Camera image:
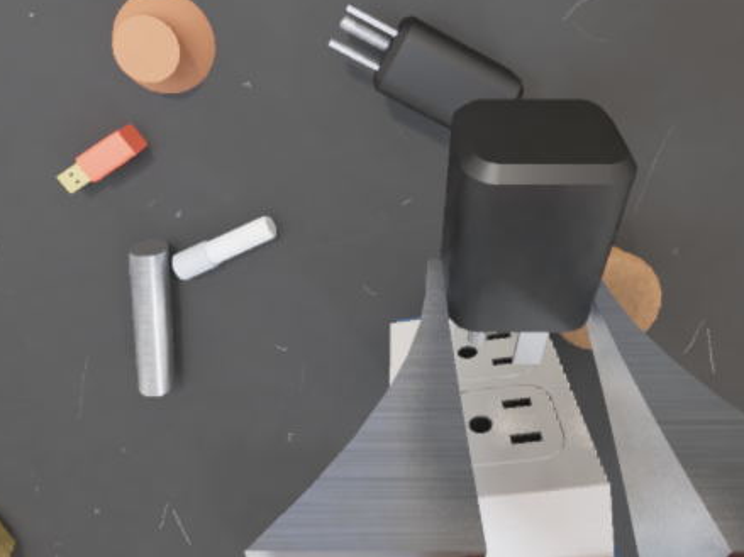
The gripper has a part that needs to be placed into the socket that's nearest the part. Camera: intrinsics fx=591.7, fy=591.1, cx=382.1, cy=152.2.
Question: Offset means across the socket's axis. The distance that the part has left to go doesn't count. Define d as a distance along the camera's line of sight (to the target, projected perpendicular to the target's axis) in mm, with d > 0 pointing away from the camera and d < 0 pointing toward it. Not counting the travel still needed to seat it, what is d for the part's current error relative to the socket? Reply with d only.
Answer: -4

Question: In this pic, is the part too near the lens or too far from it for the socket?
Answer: Too near

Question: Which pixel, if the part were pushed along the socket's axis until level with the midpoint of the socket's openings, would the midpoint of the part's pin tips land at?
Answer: (511, 432)

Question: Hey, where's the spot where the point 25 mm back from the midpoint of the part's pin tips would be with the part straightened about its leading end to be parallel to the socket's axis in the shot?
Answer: (489, 250)

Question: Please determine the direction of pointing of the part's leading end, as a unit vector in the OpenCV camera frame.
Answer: [0.00, 0.80, 0.60]

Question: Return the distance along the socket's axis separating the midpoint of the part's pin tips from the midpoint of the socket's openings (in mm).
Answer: 29

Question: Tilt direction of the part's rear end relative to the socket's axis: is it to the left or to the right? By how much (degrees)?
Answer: 11° right

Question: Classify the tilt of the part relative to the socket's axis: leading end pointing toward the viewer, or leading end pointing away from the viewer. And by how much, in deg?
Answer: 18° away

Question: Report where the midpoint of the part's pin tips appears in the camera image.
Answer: (500, 339)

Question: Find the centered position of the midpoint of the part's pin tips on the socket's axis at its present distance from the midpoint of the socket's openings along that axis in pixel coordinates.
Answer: (490, 331)

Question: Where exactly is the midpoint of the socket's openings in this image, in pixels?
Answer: (502, 421)
